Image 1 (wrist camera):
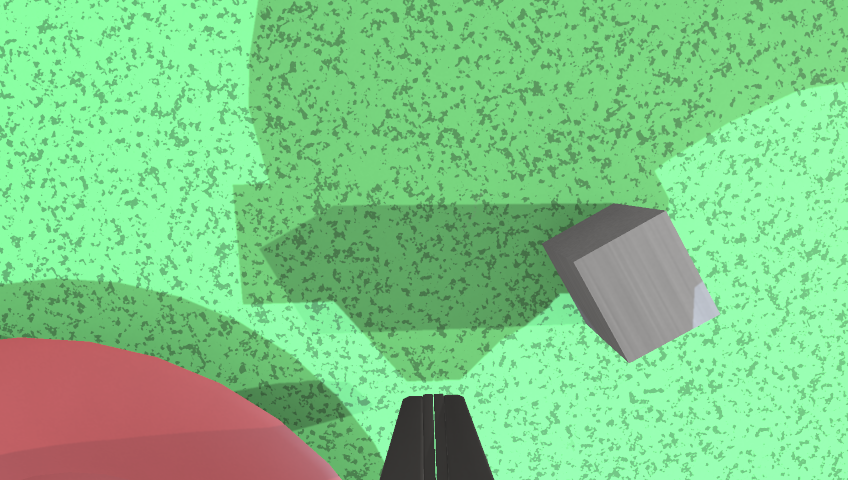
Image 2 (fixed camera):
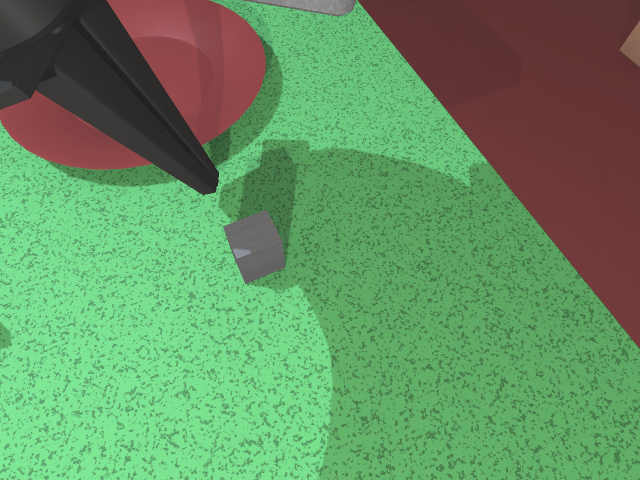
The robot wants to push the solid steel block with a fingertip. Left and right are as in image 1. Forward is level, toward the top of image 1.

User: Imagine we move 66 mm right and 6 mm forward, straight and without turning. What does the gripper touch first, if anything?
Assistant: Nothing

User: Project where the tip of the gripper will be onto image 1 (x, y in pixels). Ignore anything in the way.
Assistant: [704, 381]
